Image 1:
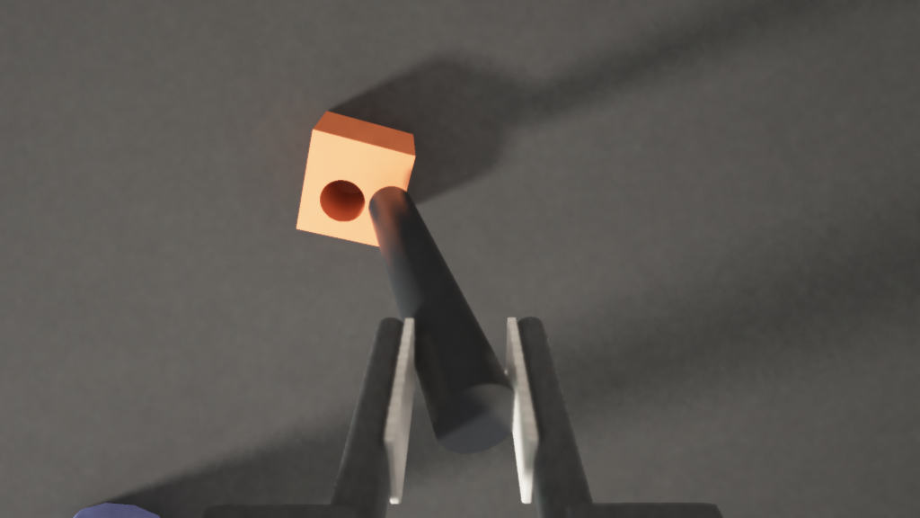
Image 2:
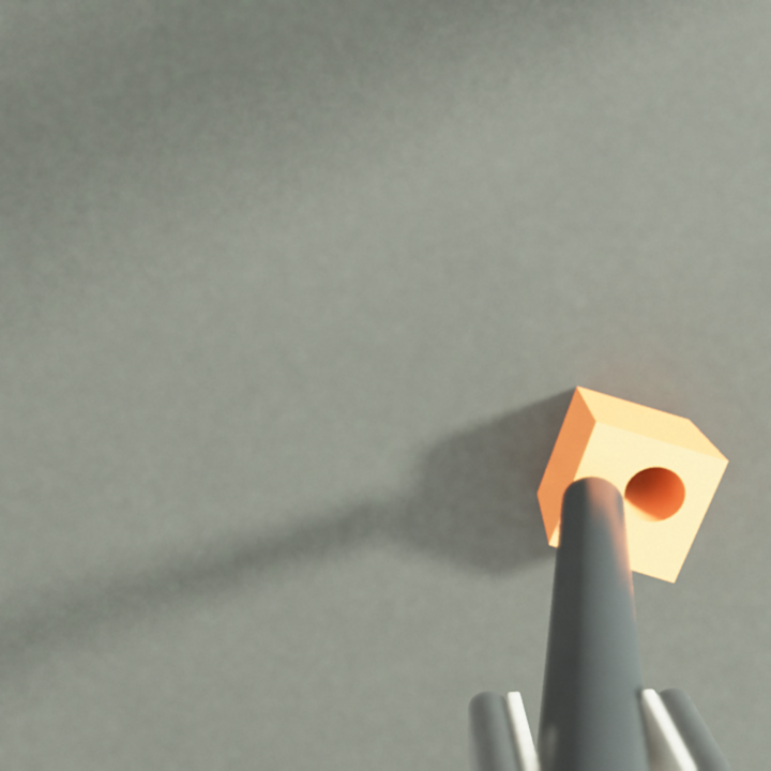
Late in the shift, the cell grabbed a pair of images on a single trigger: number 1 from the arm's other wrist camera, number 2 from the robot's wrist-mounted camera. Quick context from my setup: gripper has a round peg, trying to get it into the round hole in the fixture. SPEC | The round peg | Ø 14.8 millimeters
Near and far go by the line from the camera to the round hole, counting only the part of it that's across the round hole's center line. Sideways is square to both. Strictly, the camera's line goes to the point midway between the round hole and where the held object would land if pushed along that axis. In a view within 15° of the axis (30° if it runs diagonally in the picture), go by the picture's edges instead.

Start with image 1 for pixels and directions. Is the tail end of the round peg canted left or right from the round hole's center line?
Right

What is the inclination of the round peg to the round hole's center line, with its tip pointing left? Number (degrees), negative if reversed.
9

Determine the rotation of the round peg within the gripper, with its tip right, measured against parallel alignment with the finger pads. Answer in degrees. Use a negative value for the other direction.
-15
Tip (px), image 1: (391, 207)
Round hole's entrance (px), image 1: (342, 201)
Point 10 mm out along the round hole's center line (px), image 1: (339, 211)
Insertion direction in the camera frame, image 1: [-0.11, -0.45, 0.89]
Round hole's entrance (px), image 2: (654, 494)
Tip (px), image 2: (592, 504)
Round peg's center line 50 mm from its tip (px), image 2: (592, 615)
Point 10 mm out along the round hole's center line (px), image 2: (665, 511)
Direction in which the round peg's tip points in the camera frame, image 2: [0.26, -0.24, 0.94]
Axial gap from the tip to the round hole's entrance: 7 mm
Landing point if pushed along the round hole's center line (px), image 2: (587, 492)
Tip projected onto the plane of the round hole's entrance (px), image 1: (391, 199)
